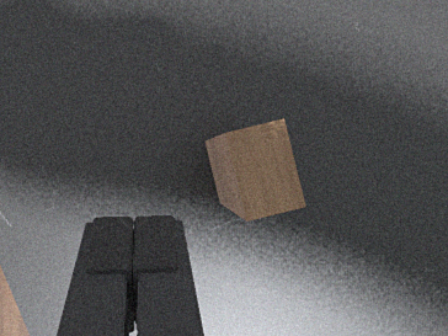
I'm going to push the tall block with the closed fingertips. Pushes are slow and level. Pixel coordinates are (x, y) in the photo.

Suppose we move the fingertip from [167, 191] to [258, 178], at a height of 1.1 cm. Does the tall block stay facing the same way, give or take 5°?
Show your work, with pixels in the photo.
In the photo, it goes mostly right.
The center of mass is at [246, 168]. Projected to the push's height, it's at [236, 167].
The push's line passes below the center of mass.
Pushing right, below the center of mass, turns it counterclockwise.
Answer: No
